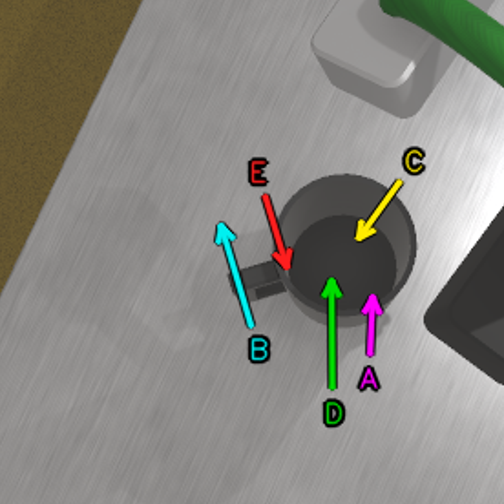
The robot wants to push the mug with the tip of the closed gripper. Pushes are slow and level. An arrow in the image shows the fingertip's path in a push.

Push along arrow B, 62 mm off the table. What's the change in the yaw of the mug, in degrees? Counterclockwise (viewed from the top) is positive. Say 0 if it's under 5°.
-38
